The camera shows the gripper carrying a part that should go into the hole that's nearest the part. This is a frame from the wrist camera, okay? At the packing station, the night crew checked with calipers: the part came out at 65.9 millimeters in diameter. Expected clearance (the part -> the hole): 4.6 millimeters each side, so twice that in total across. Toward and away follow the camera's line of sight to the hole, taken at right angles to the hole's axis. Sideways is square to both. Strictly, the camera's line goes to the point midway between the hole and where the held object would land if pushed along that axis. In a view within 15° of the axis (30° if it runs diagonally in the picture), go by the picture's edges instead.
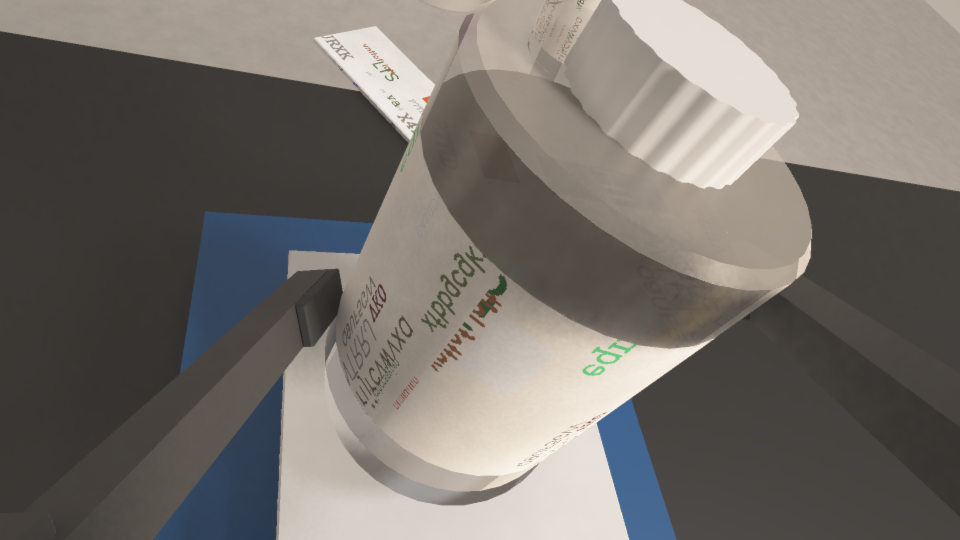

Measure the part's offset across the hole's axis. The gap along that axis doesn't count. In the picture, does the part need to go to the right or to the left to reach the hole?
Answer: It needs to go to the right.
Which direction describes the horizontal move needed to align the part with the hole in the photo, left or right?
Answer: Right
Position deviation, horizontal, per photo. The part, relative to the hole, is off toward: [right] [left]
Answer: Left
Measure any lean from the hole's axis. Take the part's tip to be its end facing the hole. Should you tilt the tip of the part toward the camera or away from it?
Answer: away
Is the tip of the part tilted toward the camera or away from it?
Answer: toward
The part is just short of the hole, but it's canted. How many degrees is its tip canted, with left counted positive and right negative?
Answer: +5.2°
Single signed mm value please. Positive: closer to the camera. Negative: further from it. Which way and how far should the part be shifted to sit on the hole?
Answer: -11
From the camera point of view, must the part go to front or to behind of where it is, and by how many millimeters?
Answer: To behind, 11 mm
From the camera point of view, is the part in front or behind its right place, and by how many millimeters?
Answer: In front, 11 mm
